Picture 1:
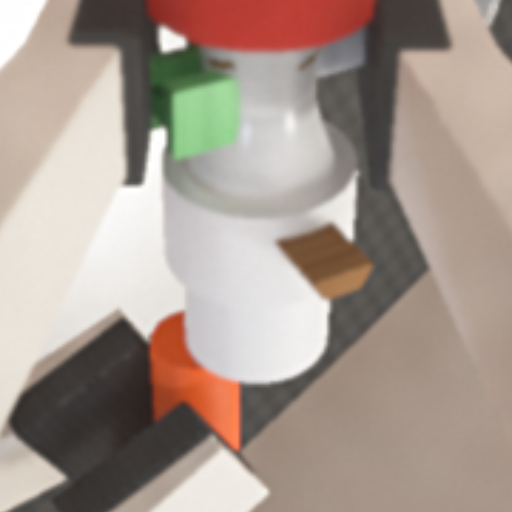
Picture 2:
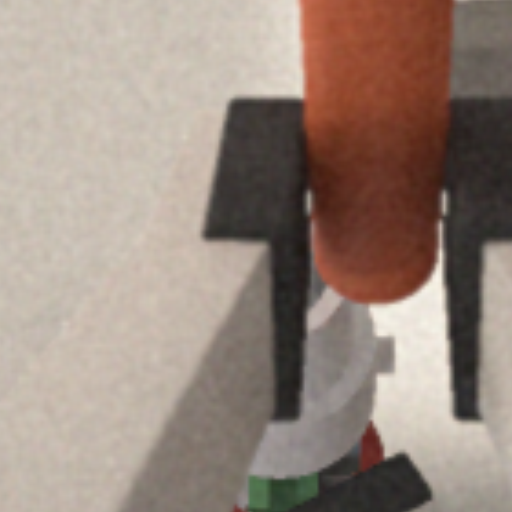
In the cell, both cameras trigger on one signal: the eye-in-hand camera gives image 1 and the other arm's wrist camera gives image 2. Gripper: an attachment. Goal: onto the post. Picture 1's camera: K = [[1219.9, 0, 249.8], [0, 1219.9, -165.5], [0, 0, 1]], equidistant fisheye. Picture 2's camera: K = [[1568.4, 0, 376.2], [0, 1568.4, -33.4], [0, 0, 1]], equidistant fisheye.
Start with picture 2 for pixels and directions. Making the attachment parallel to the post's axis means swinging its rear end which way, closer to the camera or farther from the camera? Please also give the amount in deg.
0 degrees

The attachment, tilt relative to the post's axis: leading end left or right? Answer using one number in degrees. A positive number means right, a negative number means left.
0

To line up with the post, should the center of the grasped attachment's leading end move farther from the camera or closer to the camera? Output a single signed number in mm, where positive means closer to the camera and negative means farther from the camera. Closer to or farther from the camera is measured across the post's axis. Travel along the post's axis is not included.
3.8

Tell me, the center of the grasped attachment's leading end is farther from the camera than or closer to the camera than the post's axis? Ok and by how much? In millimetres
3.8 mm farther

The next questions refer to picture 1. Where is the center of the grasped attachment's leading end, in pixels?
[256, 335]

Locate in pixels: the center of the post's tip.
[194, 338]

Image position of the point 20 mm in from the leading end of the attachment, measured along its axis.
[257, 213]

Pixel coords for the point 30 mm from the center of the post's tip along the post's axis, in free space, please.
[190, 163]

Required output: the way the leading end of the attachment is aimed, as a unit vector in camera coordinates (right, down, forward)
[-0.01, 0.94, 0.35]

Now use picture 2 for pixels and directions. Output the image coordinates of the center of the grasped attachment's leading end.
[265, 270]

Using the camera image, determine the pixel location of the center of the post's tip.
[376, 250]

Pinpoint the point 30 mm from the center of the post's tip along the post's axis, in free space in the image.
[376, 388]

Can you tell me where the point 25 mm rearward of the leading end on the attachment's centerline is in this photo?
[278, 379]

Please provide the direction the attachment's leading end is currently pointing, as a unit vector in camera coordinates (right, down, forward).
[0.00, -0.67, -0.74]

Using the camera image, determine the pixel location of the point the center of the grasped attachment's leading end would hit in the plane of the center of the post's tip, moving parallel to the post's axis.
[260, 224]

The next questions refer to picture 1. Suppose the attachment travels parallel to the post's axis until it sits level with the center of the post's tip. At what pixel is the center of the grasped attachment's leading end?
[255, 381]
